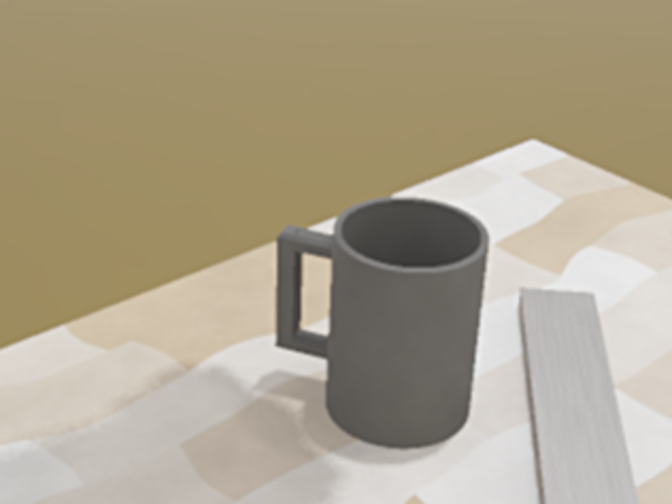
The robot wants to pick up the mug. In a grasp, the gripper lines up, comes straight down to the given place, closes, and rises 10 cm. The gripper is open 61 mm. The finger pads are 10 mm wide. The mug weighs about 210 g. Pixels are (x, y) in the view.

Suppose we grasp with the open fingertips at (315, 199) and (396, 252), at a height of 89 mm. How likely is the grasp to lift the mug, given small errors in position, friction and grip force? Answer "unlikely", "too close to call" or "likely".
likely
